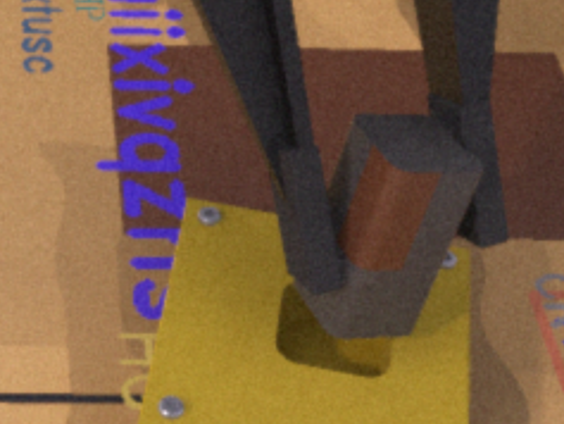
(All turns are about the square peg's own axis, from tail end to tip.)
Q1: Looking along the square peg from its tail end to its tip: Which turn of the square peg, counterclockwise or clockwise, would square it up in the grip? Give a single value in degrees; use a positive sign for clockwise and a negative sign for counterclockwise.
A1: +3
